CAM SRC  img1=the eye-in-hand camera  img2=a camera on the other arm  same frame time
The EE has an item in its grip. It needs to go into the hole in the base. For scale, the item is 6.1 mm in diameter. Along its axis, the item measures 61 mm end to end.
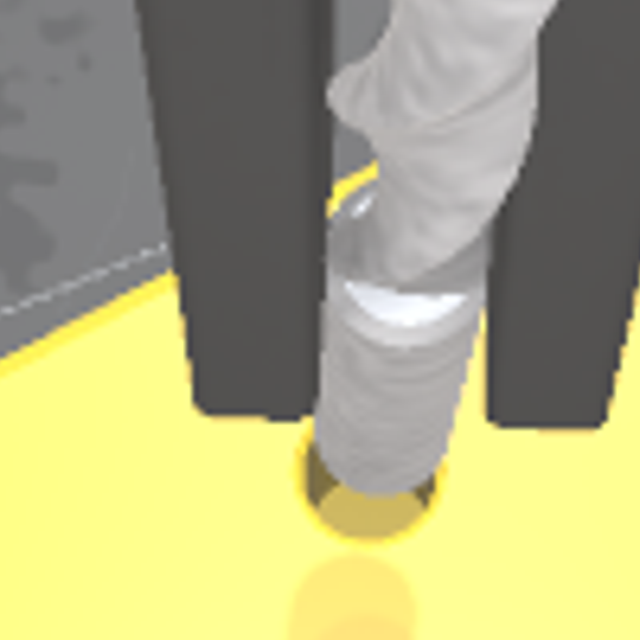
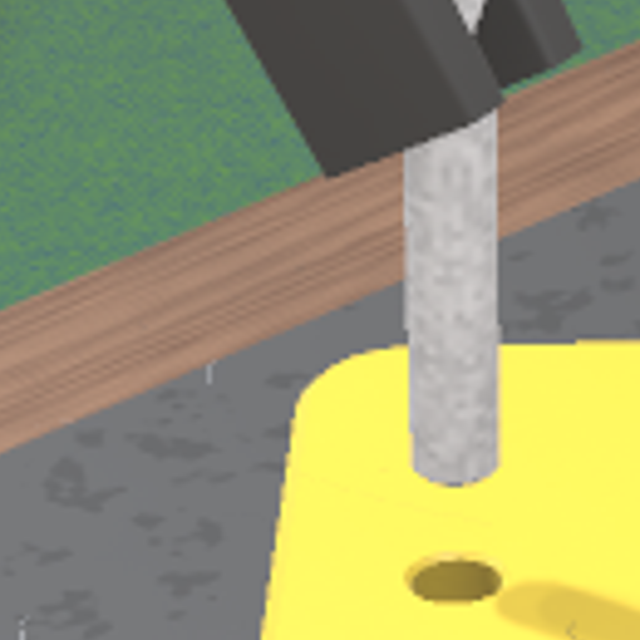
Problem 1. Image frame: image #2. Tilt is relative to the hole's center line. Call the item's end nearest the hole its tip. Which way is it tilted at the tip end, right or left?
left
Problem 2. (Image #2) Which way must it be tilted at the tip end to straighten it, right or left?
right
